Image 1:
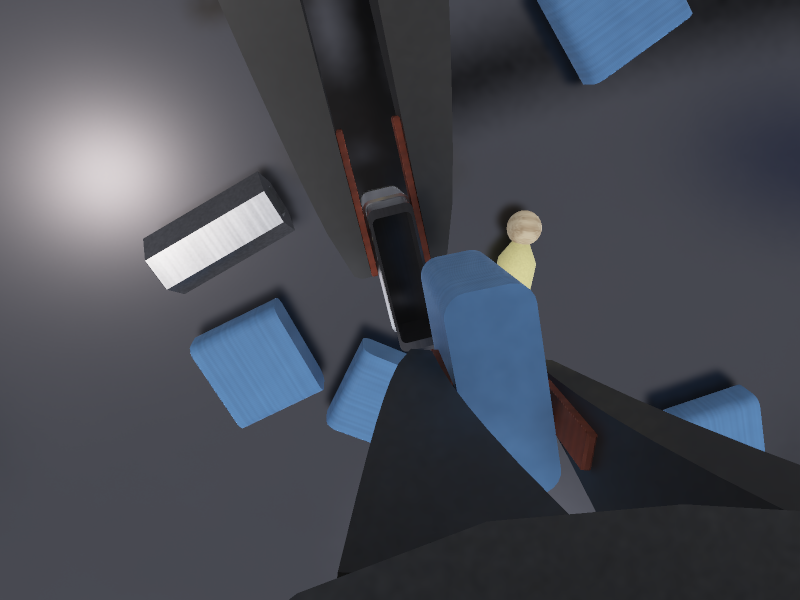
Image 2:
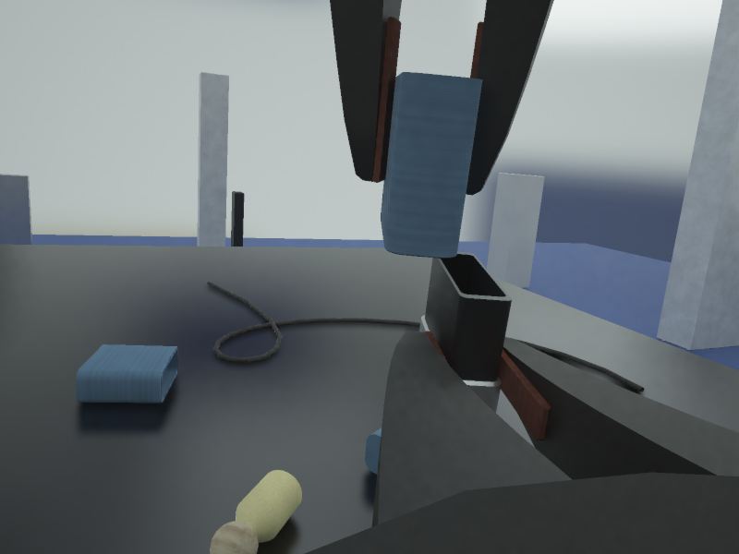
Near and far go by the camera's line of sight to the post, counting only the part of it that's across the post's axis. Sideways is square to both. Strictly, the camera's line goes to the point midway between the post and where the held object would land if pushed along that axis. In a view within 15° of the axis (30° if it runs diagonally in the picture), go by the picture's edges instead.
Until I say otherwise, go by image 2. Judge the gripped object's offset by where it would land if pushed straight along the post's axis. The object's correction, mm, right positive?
12.5 mm
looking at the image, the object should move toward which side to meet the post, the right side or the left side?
the right side
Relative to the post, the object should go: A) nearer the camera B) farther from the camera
A
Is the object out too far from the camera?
Yes
